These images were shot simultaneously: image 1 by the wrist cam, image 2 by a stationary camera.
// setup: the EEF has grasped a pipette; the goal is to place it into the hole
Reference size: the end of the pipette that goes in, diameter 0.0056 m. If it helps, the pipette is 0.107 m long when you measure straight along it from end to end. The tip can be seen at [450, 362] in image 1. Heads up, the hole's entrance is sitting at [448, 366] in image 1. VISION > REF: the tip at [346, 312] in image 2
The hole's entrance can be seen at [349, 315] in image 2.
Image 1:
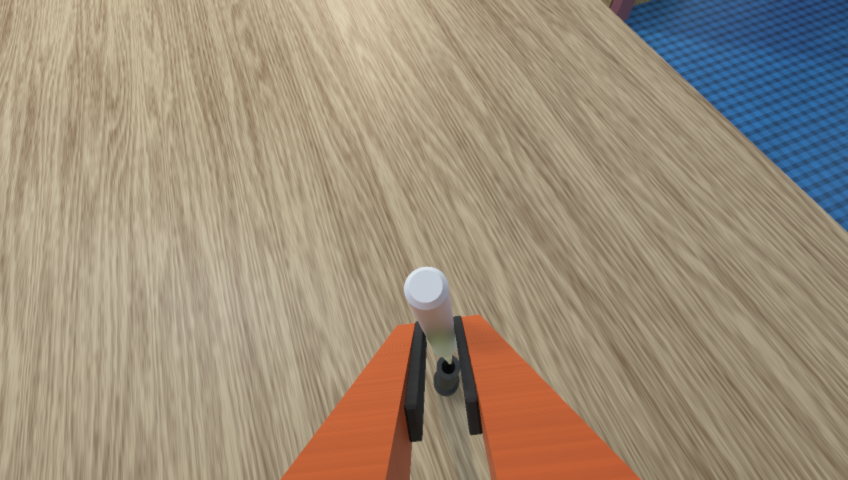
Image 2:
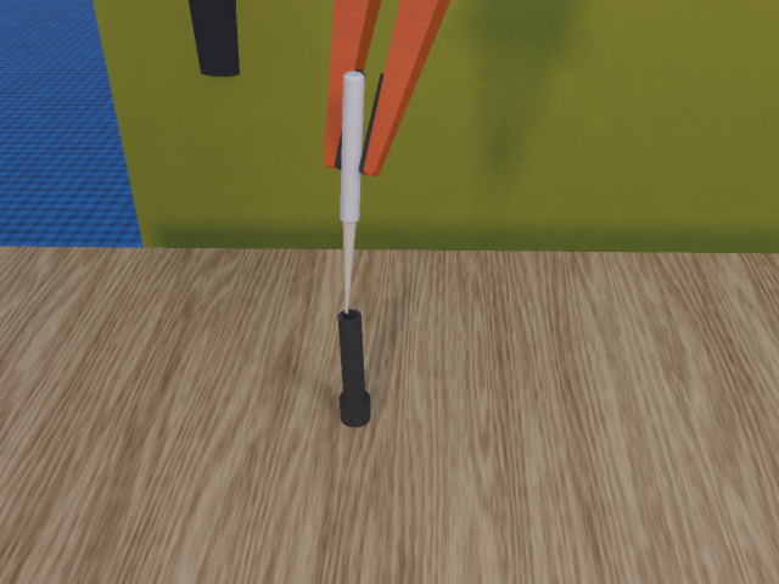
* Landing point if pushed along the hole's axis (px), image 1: [449, 363]
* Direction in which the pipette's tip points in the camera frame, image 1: [0.10, 0.42, 0.90]
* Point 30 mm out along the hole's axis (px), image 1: [450, 353]
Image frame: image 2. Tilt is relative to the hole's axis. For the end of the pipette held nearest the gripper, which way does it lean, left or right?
right
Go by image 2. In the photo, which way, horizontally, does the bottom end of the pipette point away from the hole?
Left
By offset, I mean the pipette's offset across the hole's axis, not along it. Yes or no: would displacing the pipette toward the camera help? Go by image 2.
No
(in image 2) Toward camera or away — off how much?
0.8 mm toward the camera.
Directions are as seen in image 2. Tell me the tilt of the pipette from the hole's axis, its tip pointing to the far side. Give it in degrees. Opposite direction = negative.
-0.1
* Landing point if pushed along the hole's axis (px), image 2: [346, 316]
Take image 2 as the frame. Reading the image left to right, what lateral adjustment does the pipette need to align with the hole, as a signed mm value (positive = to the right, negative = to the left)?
+1.2 mm
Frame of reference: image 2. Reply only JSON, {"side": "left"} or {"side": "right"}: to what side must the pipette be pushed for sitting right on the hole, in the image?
{"side": "right"}
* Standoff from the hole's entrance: 2.2 mm
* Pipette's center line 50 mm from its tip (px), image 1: [443, 342]
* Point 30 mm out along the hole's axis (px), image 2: [346, 256]
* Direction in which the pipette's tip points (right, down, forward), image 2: [-0.05, 0.84, 0.54]
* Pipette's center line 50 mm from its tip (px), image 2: [349, 210]
